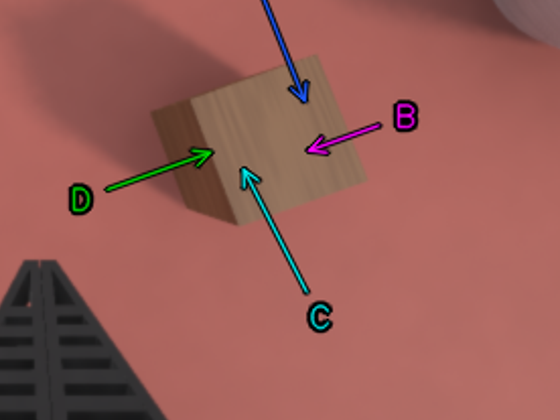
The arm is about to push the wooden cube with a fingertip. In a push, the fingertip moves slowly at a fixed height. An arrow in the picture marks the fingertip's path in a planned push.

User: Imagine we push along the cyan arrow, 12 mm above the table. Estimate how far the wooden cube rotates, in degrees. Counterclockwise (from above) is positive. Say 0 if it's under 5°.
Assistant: 0
